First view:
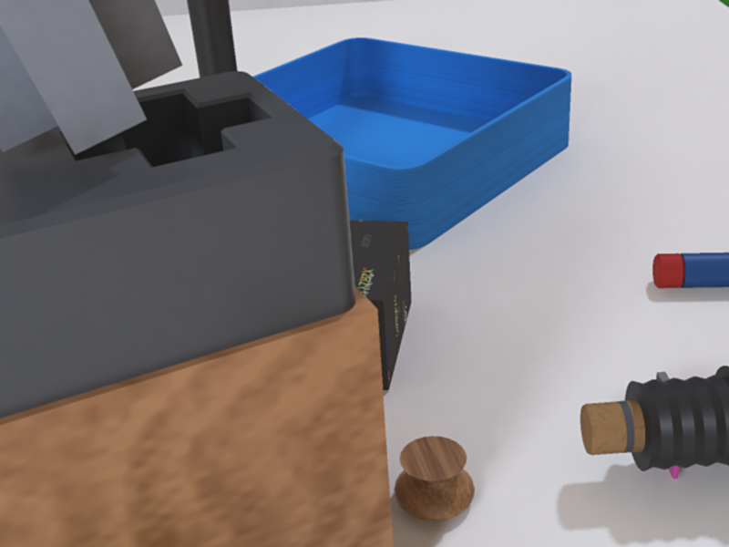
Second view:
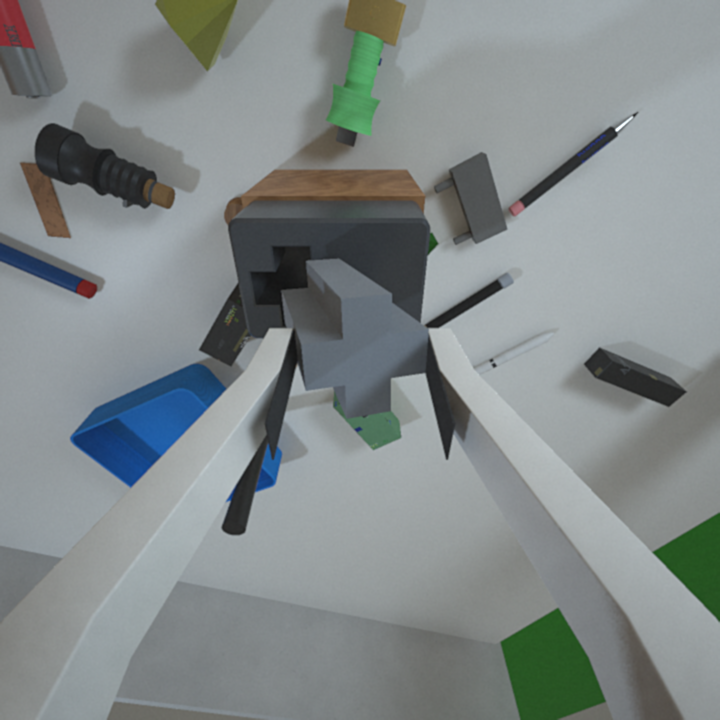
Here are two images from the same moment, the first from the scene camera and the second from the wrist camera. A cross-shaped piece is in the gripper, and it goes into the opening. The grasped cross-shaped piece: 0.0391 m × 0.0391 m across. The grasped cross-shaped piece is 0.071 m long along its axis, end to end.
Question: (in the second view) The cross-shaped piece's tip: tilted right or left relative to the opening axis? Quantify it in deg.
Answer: Left, 11.4°
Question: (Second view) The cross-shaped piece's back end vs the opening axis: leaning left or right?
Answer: Right
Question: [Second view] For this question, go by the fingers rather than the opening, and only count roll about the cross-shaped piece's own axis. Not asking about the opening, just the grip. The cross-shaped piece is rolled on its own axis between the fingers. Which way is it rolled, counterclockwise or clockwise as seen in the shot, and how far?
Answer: Counterclockwise, 1.5°
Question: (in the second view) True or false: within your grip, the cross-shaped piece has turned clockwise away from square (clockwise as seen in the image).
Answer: False
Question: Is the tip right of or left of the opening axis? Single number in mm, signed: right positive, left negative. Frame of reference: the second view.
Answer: 15.3
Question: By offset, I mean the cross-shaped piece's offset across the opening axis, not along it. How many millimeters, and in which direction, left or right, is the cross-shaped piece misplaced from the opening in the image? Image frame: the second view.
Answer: 15.3 mm, right
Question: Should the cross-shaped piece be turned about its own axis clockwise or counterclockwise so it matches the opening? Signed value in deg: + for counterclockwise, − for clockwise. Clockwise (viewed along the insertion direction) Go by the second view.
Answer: 0.0
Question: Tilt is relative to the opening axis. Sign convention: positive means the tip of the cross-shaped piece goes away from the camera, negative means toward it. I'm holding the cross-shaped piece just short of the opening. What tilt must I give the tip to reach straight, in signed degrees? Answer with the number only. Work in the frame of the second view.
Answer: -15.3
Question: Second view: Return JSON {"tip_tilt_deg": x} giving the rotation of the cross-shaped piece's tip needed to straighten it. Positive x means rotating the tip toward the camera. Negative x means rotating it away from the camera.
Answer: {"tip_tilt_deg": 15.3}
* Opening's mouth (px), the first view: (169, 124)
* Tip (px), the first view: (85, 91)
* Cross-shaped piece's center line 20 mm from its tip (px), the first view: (39, 6)
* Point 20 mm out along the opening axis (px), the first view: (152, 30)
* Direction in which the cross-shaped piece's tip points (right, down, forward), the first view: [0.22, 0.67, 0.71]
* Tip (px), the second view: (325, 302)
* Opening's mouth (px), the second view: (295, 289)
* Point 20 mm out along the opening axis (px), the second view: (288, 308)
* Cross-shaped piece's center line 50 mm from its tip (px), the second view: (351, 337)
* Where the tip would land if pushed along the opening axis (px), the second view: (326, 293)
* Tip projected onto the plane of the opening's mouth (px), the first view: (95, 136)
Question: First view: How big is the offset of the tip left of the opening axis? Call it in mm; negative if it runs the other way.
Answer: 15.5
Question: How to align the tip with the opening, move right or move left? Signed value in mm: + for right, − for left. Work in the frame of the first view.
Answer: 15.5
